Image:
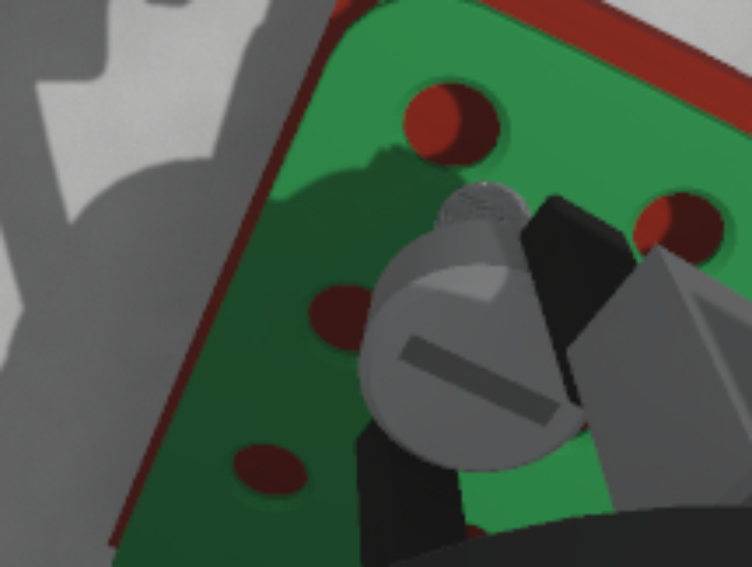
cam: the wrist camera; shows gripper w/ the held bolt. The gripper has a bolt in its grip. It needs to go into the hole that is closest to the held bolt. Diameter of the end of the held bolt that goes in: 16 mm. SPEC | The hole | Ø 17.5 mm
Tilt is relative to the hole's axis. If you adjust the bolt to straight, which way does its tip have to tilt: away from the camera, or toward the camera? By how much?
Toward the camera, 5 degrees
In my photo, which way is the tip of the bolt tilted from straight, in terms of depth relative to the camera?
Away from the camera
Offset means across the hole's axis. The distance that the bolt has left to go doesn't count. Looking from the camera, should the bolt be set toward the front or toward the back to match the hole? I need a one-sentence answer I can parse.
It should be set toward the front.
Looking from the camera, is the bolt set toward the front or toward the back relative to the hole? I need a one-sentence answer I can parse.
It is set toward the back.
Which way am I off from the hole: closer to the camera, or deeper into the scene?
Deeper into the scene.
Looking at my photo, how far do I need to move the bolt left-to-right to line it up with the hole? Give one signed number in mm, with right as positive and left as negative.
-7.4 mm
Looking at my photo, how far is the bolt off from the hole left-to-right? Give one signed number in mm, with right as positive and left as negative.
+7.4 mm
